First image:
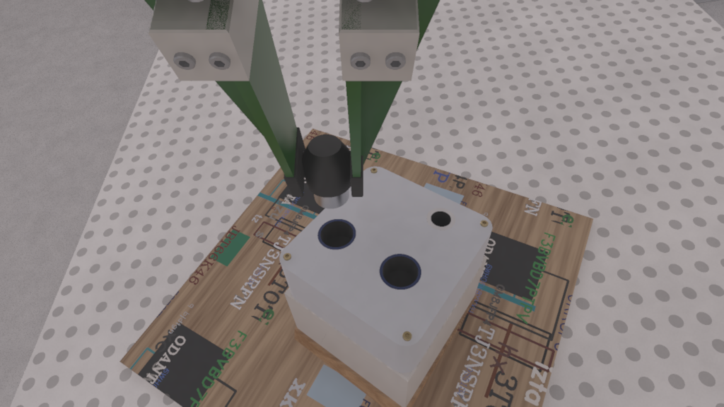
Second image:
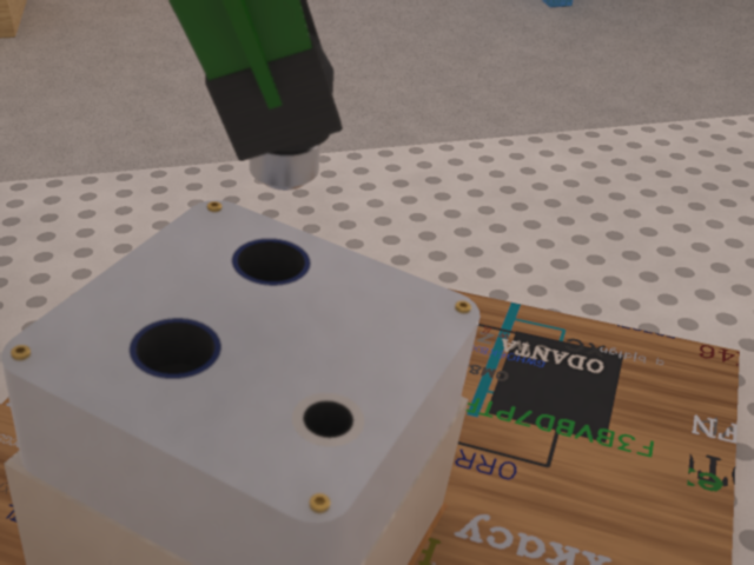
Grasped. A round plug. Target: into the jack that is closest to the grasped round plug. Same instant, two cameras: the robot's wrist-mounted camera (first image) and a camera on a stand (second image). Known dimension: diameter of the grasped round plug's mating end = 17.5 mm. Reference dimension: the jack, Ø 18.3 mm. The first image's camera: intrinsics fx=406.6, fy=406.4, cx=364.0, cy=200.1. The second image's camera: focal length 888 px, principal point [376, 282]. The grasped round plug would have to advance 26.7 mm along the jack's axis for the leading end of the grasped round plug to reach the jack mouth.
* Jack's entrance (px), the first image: [336, 233]
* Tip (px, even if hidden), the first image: [332, 198]
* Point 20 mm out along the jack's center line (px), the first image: [333, 210]
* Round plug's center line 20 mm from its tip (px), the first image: [328, 171]
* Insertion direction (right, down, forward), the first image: [0.04, 0.66, 0.75]
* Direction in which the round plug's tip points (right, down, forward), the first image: [0.03, 0.64, 0.77]
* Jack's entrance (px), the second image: [271, 261]
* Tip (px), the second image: [284, 177]
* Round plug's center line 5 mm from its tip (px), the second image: [284, 160]
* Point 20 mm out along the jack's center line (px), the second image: [274, 199]
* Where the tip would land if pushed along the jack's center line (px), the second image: [279, 261]
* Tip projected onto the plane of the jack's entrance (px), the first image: [337, 230]
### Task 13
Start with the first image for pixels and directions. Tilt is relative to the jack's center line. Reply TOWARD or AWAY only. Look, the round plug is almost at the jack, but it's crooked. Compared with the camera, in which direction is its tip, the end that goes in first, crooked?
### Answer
AWAY
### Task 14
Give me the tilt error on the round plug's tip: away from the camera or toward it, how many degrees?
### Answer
Away from the camera, 2°
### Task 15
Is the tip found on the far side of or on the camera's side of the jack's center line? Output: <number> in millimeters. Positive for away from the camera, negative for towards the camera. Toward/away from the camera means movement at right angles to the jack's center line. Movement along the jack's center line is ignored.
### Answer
2
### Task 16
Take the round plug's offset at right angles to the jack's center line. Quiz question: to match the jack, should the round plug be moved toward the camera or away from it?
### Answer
Toward it
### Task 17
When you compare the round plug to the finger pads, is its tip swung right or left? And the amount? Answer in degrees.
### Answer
2° right
